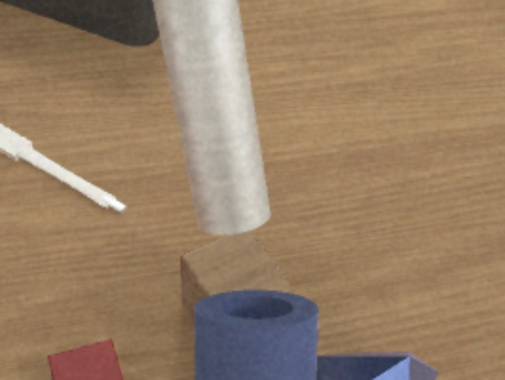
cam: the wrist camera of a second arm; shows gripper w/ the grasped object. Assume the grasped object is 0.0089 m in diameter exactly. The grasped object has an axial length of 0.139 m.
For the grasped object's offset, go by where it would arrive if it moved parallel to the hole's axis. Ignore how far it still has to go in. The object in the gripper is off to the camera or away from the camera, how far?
To the camera, 6.3 mm.
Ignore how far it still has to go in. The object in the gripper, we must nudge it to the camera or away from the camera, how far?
Away from the camera, 6.3 mm.
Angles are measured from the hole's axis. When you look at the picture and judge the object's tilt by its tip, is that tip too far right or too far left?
The tip is too far right.
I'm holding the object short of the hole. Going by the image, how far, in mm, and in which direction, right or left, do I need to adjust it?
3.0 mm, right
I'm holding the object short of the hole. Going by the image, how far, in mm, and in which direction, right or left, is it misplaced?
3.0 mm, left
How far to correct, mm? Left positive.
-3.0 mm
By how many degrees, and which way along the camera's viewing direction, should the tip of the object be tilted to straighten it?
13° toward the camera
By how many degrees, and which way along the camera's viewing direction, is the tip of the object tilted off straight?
13° away from the camera
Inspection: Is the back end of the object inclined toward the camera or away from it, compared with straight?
The back end is inclined 13° toward the camera.
